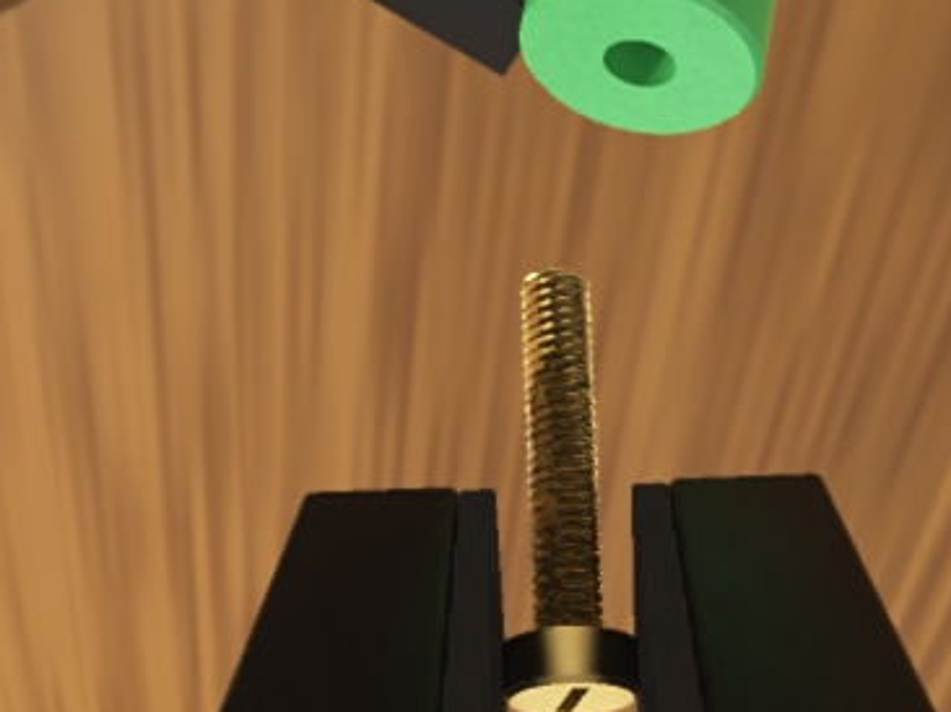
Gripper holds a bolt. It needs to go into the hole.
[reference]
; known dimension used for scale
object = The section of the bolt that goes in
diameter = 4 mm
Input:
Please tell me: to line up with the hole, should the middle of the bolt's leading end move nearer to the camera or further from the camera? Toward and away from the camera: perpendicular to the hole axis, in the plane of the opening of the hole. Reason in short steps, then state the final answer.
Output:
Tip at (555, 282), hole at (639, 63)
Gap along the axis ≈ 12.8 mm
Pushed straight in, it lands at (592, 91)
Its miss has a component of 36.5 px further from the camera
Scale that way ≈ 10.23 px/mm
Offset = 36.5 / 10.23 = 3.6 mm
So: nearer

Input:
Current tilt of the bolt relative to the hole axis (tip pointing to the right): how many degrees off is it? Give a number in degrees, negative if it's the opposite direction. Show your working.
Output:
Tip at (555, 282)
20 mm back along its center line: (568, 610)
If it were straight, that would be at (492, 605)
The difference has a component of 75.0 px to the right
At about 18.14 px/mm, that's 75.0 / 18.14 = 4.1 mm
Its rear end leans asin(4.1 / 20) = 12° that way, so its tip points to the left
So: -12
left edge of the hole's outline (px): (603, 56)
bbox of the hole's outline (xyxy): [603, 39, 676, 87]
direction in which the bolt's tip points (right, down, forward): [-0.04, -0.97, 0.24]
